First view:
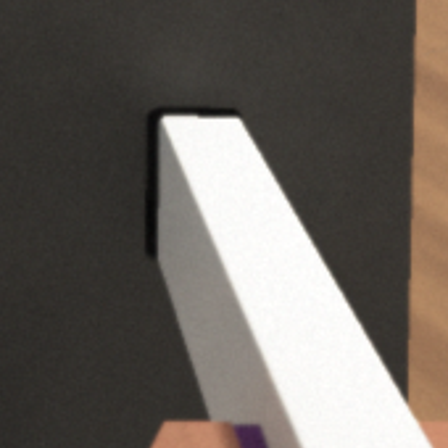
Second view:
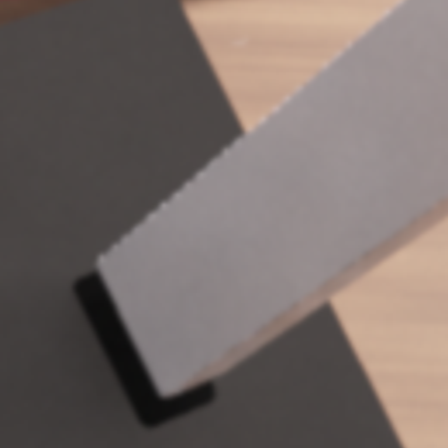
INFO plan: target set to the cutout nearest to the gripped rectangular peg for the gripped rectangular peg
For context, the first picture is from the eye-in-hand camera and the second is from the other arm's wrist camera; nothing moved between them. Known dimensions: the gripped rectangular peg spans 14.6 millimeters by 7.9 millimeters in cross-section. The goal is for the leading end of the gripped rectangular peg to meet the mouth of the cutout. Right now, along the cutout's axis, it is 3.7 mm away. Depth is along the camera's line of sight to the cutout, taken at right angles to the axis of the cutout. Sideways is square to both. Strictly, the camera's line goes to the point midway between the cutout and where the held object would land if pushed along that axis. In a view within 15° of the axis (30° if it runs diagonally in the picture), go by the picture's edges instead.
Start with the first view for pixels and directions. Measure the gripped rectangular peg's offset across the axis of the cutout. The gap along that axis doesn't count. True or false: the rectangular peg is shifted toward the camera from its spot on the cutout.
True

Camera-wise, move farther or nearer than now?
Farther

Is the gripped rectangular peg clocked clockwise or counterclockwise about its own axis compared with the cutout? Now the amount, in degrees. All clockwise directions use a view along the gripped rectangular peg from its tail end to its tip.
0°
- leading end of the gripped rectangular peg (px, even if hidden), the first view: (197, 188)
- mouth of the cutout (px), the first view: (193, 187)
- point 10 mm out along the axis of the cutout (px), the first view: (205, 213)
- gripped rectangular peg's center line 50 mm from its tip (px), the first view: (269, 351)
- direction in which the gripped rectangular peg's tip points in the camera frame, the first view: [0.01, -0.09, 1.00]
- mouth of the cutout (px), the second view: (145, 340)
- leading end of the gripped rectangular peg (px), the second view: (157, 320)
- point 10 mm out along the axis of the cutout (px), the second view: (190, 306)
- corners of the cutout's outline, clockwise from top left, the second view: (68, 281), (146, 250), (220, 398), (143, 432)
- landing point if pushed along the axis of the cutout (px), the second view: (141, 332)
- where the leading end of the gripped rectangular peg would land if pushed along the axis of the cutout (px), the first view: (193, 179)

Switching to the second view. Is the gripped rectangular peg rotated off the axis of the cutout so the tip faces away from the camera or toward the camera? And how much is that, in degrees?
0°

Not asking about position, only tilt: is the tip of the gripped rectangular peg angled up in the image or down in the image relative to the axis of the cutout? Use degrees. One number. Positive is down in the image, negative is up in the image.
0
